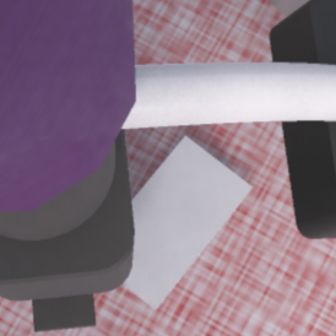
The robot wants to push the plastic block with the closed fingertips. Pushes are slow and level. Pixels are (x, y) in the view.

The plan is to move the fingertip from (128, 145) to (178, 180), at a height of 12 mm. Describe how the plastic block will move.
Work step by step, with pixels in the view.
In the view, it goes mostly right.
The center of mass is at (170, 223).
The push's line passes above the center of mass.
Pushing right, above the center of mass, turns it clockwise.
Answer: It slides, and turns clockwise by about 25° (seen from above).
